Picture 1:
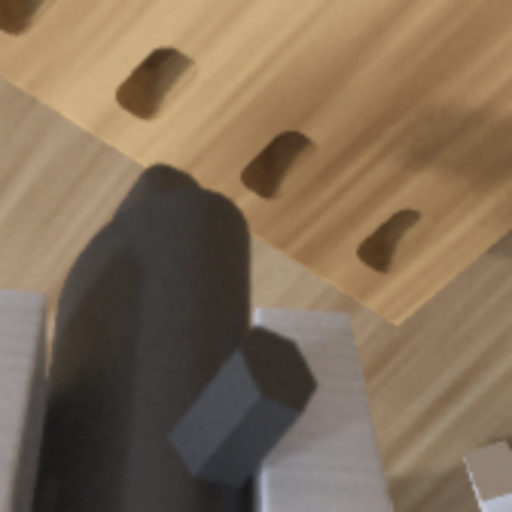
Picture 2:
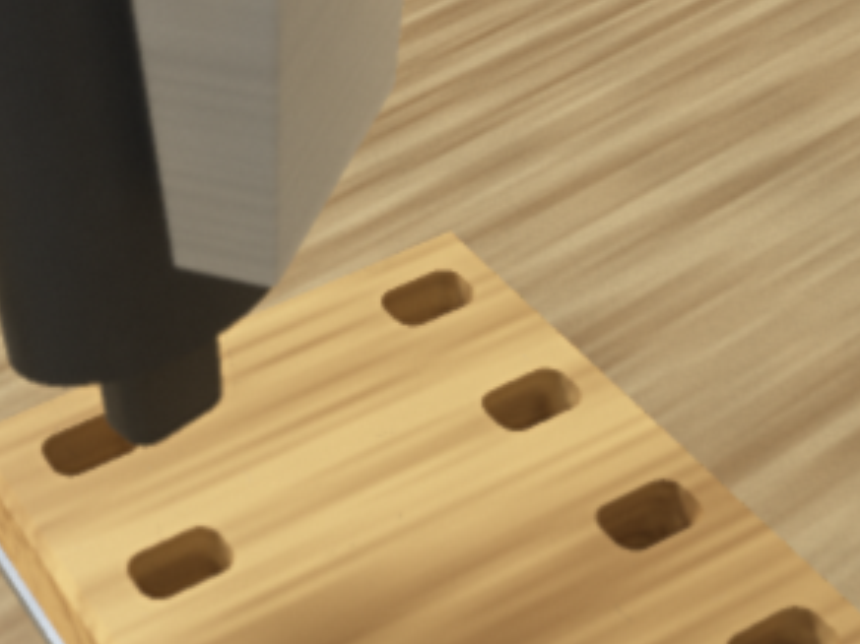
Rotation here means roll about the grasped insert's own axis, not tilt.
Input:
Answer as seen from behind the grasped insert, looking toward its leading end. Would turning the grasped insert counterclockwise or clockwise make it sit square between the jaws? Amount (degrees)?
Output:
Counterclockwise, 26°

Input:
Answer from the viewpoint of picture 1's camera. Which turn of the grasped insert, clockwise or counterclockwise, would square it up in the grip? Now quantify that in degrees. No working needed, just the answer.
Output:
Counterclockwise, 26°
